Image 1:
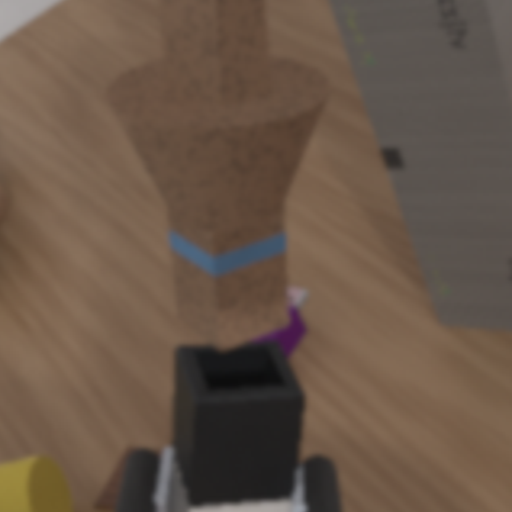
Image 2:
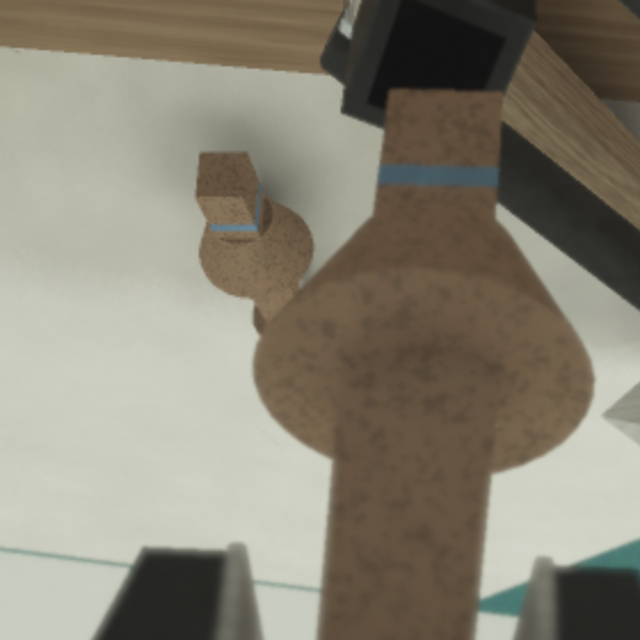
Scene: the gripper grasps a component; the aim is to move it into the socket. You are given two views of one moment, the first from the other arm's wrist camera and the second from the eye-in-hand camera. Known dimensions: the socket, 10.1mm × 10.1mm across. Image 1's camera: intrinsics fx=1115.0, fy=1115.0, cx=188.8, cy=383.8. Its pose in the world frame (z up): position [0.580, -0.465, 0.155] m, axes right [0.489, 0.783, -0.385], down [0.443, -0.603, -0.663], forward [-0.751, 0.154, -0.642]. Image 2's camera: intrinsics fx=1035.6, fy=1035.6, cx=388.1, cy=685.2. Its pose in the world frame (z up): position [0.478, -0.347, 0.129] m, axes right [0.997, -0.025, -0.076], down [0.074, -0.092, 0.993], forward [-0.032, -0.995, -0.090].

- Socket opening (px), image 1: (238, 367)
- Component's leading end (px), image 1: (233, 323)
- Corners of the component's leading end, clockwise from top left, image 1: (180, 320), (243, 297), (286, 325), (221, 351)
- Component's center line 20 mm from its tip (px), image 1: (222, 169)
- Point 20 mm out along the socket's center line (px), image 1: (249, 221)
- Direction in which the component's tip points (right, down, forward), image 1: [0.08, 0.84, 0.54]
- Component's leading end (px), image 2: (445, 139)
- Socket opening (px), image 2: (434, 71)
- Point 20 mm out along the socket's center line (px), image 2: (428, 196)
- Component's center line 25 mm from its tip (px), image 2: (425, 345)
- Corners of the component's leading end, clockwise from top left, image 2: (392, 89), (500, 91), (494, 186), (395, 183)
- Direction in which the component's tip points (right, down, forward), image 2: [0.09, -0.89, 0.44]
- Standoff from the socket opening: 7.5 mm
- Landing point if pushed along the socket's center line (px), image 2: (447, 96)
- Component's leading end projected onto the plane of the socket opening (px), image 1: (229, 376)
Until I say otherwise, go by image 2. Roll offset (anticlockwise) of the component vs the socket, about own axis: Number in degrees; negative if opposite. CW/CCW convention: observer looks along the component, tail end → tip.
21
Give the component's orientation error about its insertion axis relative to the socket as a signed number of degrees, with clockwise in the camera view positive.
-21°
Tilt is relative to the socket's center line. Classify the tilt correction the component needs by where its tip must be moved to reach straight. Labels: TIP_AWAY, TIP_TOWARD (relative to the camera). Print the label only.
TIP_AWAY
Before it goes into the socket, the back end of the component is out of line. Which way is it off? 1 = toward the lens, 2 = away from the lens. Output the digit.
2
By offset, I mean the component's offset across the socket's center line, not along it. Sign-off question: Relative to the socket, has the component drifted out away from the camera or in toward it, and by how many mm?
Out away from the camera, 2.2 mm
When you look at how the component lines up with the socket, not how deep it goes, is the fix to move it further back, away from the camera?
No
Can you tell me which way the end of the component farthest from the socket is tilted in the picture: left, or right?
Left
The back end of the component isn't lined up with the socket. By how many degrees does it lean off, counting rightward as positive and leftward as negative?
-2°
